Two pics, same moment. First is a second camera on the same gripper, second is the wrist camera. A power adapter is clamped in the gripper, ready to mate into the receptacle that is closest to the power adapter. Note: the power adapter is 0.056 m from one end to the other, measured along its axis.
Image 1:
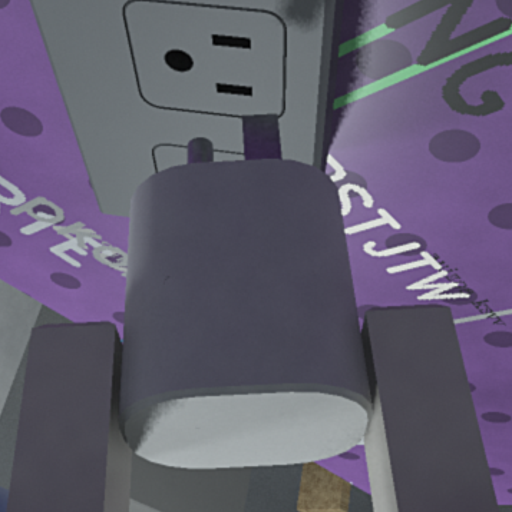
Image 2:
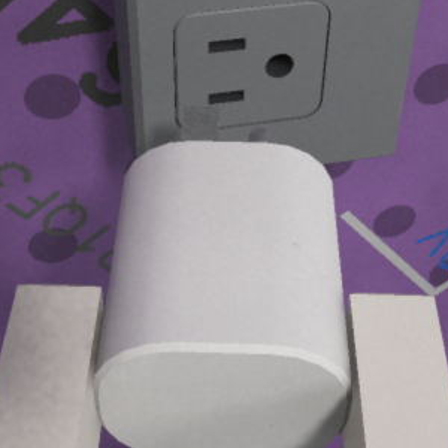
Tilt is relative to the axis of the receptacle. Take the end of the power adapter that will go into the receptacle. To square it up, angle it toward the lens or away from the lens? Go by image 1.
Toward the lens
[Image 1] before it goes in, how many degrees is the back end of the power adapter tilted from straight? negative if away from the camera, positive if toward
+6°
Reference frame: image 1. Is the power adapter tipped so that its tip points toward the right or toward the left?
Its tip points toward the left.
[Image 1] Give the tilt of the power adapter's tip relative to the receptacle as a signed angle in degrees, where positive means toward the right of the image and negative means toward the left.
-12°
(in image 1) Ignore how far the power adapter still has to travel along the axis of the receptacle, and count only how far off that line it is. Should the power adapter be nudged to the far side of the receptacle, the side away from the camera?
Yes
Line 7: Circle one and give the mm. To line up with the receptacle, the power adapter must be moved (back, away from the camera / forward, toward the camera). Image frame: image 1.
Back, away from the camera, 2 mm
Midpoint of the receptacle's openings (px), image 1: (207, 63)
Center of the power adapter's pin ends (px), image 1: (232, 142)
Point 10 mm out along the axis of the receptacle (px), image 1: (196, 100)
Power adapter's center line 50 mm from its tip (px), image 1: (244, 395)
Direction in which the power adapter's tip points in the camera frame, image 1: [-0.04, -0.82, 0.58]
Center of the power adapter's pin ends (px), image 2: (229, 135)
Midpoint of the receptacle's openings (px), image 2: (251, 69)
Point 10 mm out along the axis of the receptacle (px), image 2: (263, 98)
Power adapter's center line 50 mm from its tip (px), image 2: (223, 372)
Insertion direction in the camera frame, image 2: [-0.21, -0.61, 0.76]
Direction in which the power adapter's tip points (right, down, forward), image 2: [0.02, -0.66, 0.75]
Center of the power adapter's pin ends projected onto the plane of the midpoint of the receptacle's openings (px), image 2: (208, 74)
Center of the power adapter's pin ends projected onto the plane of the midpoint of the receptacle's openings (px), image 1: (251, 68)
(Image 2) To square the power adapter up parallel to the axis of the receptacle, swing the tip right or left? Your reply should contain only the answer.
Left
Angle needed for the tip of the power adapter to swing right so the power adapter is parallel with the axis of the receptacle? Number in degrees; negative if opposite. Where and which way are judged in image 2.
-13
